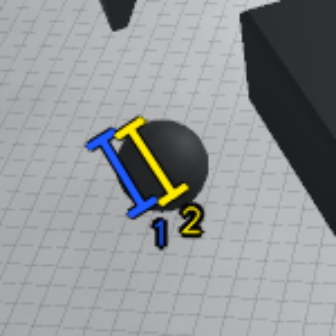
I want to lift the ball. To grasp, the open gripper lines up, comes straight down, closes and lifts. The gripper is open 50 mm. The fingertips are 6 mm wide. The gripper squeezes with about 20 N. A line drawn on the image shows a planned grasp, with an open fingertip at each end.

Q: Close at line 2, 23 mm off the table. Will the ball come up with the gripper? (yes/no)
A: yes
